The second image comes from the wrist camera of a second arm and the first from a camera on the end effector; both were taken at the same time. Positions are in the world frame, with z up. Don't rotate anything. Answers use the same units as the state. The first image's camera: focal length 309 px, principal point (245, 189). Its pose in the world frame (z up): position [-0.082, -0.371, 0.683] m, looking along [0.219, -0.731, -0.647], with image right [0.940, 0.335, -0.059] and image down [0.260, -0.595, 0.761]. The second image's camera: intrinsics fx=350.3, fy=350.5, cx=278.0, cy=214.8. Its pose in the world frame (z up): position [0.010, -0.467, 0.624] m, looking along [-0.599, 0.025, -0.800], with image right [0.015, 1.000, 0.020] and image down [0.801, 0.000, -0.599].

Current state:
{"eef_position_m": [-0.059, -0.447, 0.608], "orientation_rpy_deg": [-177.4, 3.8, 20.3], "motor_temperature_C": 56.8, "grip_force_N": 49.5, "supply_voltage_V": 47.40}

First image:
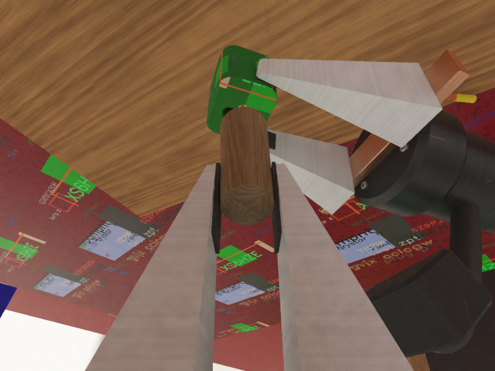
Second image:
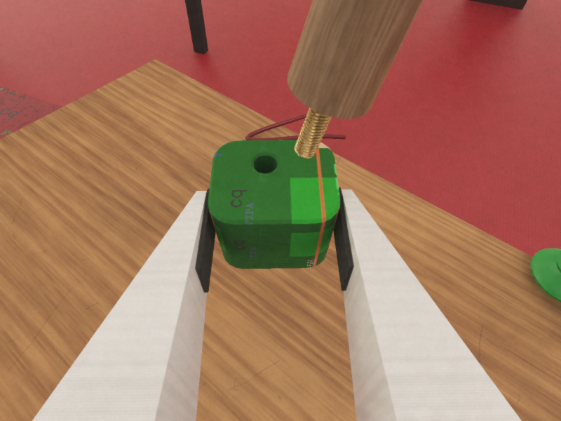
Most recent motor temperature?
56.8 C
